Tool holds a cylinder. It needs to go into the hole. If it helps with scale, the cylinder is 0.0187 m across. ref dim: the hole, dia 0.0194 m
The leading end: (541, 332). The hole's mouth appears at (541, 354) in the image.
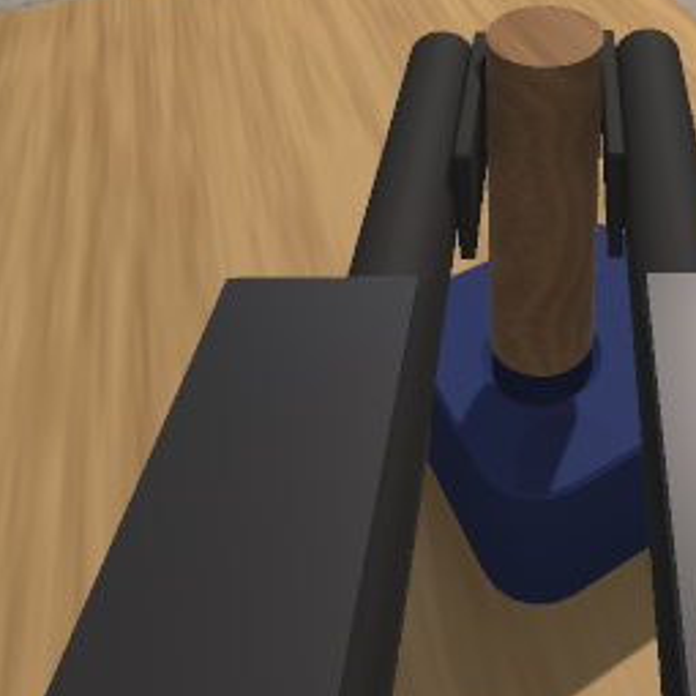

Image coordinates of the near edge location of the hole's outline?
(542, 398)
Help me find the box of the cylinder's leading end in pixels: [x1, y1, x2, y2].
[489, 292, 592, 376]
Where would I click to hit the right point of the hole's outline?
(592, 351)
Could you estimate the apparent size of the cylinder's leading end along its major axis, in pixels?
103
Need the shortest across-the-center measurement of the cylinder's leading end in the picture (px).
83
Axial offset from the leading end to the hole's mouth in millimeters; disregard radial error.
10.3 mm
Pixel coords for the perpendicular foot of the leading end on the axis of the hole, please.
(540, 311)
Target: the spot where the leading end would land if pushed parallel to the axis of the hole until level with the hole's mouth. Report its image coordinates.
(542, 375)
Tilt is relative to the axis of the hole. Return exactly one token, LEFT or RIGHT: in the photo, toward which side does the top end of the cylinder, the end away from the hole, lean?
RIGHT
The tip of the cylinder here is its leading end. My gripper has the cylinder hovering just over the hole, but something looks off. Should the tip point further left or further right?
Further right.
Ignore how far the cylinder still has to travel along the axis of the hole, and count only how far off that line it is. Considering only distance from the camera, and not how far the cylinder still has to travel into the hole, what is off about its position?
It is too close to the camera
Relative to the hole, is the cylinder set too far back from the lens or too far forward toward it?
Too far forward toward the lens, 4.7 mm.
